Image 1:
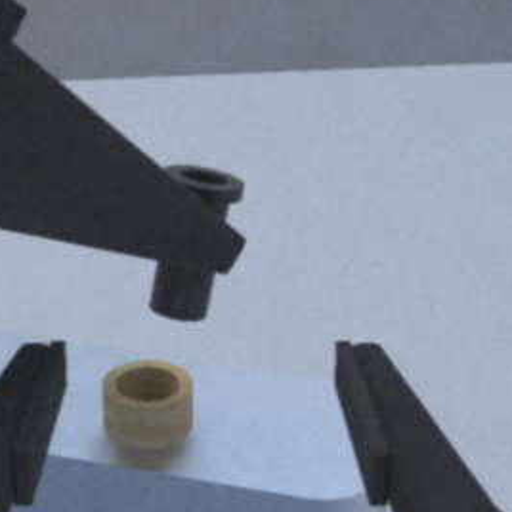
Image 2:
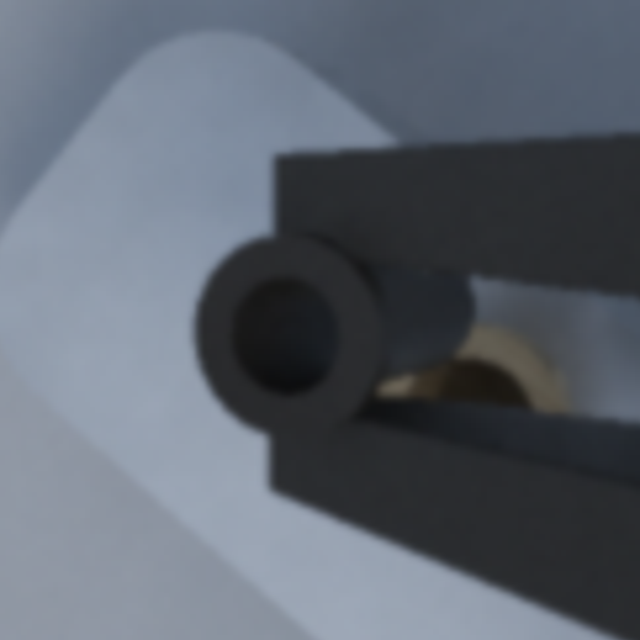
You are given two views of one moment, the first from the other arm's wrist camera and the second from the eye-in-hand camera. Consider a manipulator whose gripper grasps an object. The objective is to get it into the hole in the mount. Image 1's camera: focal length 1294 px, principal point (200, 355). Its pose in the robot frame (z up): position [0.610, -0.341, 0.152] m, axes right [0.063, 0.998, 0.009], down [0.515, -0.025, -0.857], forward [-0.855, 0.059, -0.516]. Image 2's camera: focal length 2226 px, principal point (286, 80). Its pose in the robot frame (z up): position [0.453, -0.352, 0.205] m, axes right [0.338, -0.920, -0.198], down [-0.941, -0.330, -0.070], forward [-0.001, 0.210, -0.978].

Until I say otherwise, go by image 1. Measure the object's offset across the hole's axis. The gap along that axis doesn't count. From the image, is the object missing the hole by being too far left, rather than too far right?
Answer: No

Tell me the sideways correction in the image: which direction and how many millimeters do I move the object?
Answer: Left, 4.8 mm

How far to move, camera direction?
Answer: 8.3 mm away from the camera.

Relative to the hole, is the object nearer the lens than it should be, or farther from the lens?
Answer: Nearer

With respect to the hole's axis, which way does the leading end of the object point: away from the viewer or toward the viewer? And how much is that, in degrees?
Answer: Toward, 8.2 degrees

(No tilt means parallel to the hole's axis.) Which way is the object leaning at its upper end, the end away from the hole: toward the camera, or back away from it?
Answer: Back away from it

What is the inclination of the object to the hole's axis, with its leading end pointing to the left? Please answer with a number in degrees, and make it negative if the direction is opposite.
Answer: 10.5
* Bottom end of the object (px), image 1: (177, 310)
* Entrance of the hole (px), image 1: (147, 383)
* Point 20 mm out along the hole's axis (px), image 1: (145, 273)
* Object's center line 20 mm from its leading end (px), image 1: (203, 181)
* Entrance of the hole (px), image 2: (466, 427)
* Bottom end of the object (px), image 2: (413, 304)
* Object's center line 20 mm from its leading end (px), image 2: (289, 335)
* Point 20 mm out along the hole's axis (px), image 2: (429, 453)
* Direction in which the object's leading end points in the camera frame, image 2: [0.41, 0.00, 0.91]
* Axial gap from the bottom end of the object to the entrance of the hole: 18.1 mm
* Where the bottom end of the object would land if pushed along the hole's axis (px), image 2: (448, 297)
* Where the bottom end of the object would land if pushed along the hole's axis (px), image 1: (177, 411)
